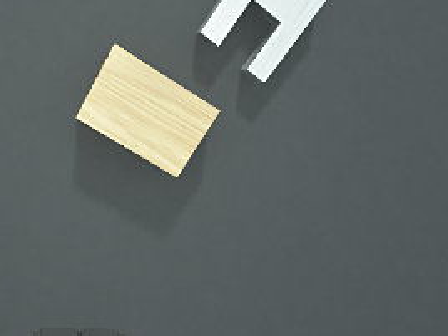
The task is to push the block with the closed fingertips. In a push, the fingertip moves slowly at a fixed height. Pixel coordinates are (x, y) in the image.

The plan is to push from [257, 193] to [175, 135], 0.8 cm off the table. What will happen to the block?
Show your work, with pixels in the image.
In the image, it goes mostly left.
The center of mass is at [145, 113].
The push's line passes through the center of mass.
Pushing left, through the center of mass, slides it with almost no turn.
Answer: It slides along with almost no turn.
